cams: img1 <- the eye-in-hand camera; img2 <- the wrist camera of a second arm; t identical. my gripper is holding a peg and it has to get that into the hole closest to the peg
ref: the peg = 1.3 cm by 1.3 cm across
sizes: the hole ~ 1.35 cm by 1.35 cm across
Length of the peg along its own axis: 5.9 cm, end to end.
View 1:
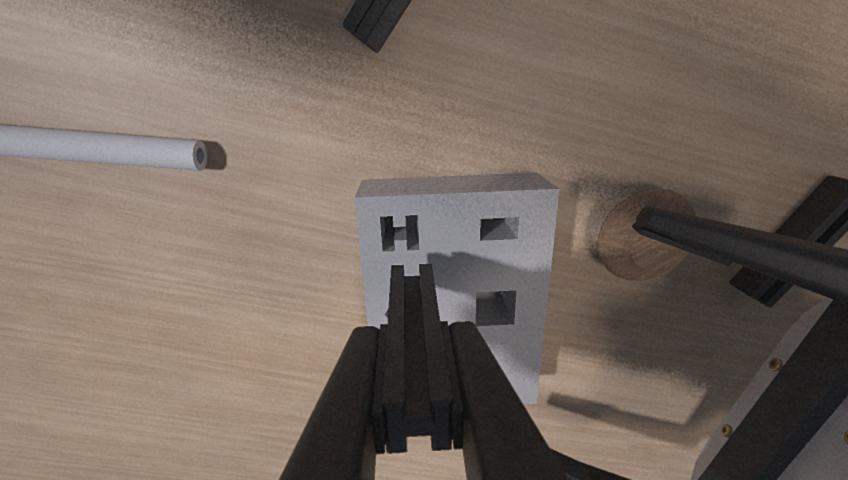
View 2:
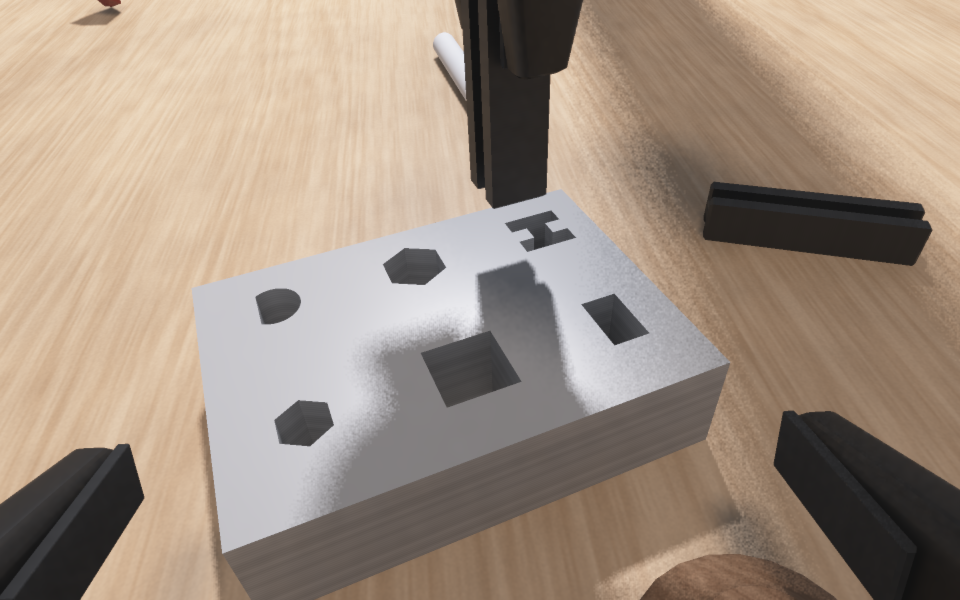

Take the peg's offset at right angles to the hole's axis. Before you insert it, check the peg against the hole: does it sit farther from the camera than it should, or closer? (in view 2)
Closer
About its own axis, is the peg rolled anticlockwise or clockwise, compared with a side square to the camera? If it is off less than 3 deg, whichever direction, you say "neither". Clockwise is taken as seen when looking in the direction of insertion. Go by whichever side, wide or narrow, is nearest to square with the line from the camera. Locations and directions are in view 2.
anticlockwise
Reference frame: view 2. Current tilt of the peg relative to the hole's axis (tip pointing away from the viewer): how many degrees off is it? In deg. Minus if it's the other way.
0
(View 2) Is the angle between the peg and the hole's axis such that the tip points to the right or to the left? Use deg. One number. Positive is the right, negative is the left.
0
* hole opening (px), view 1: [400, 233]
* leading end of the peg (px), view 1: [412, 281]
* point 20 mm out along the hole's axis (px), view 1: [399, 257]
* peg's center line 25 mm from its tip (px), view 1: [414, 326]
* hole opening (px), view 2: [539, 230]
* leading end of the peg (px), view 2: [507, 190]
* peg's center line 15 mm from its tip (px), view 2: [507, 129]
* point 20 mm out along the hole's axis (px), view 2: [541, 160]
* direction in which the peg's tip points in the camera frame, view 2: [0.04, 0.75, 0.66]
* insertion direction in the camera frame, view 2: [0.04, 0.75, 0.66]
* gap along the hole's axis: 17 mm
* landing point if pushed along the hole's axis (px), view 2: [508, 248]
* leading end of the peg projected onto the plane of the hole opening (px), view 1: [411, 259]
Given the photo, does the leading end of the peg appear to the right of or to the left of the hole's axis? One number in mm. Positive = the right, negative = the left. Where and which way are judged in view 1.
4
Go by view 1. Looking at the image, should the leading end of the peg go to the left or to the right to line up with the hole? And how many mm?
4 mm left
